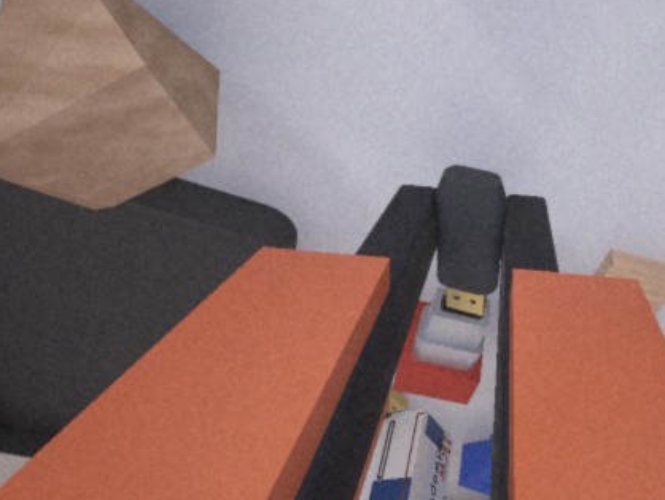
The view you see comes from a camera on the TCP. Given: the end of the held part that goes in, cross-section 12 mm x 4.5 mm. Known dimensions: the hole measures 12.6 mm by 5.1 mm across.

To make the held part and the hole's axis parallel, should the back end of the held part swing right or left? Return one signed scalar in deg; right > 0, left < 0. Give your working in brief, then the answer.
Tip at (466, 306)
50 mm back along its center line: (472, 178)
If it were straight, that would be at (517, 188)
The difference has a component of 45.4 px left
At about 3.97 px/mm, that's 45.4 / 3.97 = 11.4 mm
Its back end leans asin(11.4 / 50) = 13° that way, so its tip points right
Final answer: 13

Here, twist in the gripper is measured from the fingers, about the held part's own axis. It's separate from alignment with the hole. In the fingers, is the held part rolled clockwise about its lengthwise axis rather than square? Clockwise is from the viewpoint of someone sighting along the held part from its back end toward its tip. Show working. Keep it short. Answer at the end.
Across its tip, its midline runs from (448, 301) to (484, 310)
Square in the fingers, that would run from (447, 304) to (485, 307)
So it's rolled about 12° clockwise
Final answer: yes

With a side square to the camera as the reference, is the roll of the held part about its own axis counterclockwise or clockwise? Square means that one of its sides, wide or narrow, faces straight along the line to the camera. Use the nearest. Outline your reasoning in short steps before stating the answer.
Across its tip, its midline runs from (448, 301) to (484, 310)
Square to the camera, that would run from (447, 305) to (485, 306)
So it's rolled about 16° clockwise
Final answer: clockwise

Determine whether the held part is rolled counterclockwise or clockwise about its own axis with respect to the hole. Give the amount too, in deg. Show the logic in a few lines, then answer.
Across its tip, its midline runs from (448, 301) to (484, 310)
Matched to the hole, that would run from (447, 304) to (485, 307)
So it's rolled about 12° clockwise
Final answer: clockwise, 12°

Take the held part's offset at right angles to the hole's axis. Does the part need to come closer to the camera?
No.
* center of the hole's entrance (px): (462, 306)
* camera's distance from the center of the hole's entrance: 16.3 cm
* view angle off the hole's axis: 39°
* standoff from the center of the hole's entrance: 8.5 mm
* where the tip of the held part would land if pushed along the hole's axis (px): (459, 321)
